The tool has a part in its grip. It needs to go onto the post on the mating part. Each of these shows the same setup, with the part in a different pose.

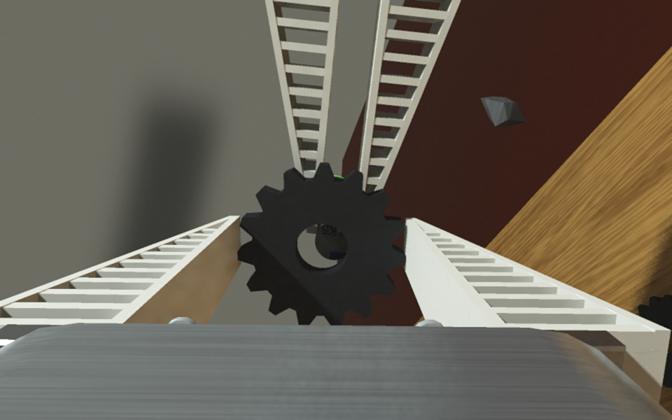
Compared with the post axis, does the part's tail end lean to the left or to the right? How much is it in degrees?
1° left
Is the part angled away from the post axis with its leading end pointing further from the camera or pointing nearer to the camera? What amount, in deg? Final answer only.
0°
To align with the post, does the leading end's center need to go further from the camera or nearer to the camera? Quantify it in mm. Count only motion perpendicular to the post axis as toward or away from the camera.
0.3 mm further
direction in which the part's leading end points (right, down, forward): [0.01, -0.19, 0.98]

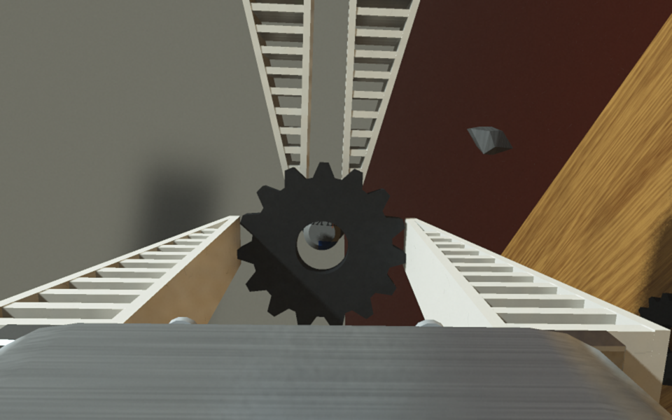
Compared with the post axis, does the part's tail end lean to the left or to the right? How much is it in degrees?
0°
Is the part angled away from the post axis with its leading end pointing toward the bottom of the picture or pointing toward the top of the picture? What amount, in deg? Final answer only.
0°
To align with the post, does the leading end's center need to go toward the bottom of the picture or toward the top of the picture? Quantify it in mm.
2.8 mm up
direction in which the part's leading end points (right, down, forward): [-0.01, -0.08, 1.00]

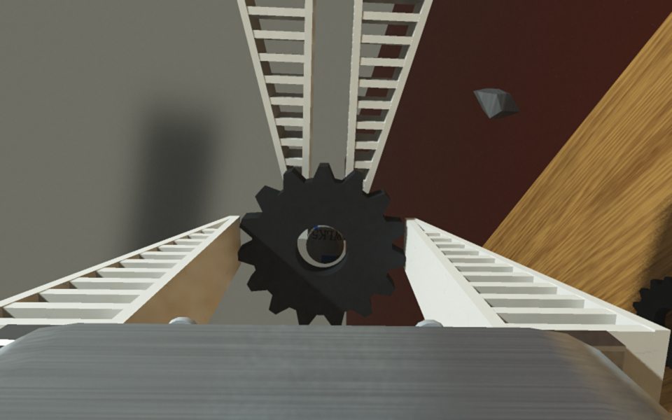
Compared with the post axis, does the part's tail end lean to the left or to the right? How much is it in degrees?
1° left
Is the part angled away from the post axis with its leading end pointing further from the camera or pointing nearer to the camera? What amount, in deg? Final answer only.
3° nearer
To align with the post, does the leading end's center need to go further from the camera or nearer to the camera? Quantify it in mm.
2.6 mm further
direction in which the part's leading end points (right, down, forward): [0.02, -0.24, 0.97]

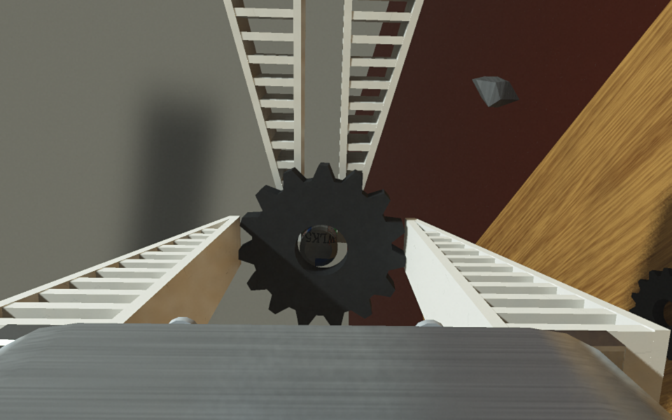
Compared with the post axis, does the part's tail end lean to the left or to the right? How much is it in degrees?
3° left
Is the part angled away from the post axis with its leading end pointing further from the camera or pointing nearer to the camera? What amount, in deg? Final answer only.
0°
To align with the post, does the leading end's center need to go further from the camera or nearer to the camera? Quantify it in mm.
3.6 mm further
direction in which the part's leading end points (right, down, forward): [0.05, -0.22, 0.97]

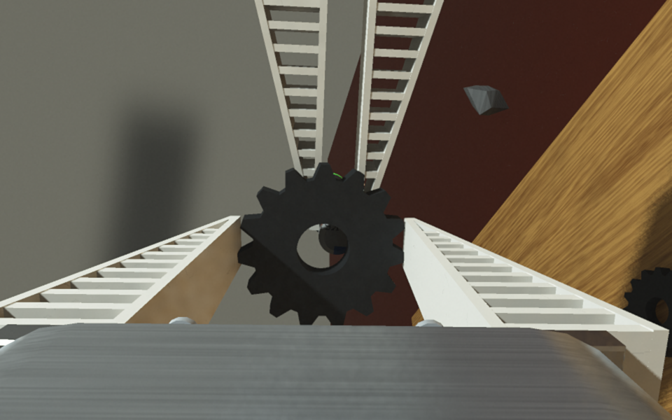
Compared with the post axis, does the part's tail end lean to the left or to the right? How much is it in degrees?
4° right
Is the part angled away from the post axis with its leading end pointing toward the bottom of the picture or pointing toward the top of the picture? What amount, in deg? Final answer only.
1° down
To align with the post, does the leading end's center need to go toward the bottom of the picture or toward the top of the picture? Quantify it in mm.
0.3 mm up
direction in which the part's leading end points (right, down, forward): [-0.10, -0.19, 0.98]

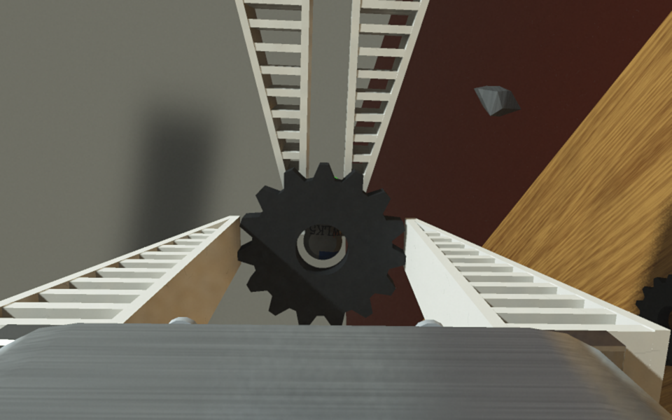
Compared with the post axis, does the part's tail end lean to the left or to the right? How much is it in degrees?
0°
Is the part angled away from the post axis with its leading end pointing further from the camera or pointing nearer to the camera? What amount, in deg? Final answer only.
0°
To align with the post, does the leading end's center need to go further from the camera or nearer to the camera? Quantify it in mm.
0.0 mm
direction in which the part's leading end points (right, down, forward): [0.00, -0.20, 0.98]

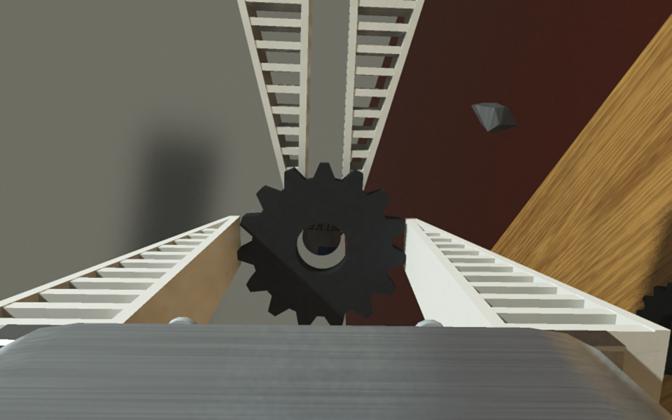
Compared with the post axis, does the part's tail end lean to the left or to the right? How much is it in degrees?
0°
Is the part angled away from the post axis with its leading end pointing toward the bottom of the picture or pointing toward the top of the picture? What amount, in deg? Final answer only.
0°
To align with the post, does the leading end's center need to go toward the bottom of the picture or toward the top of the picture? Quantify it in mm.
1.6 mm up
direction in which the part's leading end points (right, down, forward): [-0.01, -0.14, 0.99]
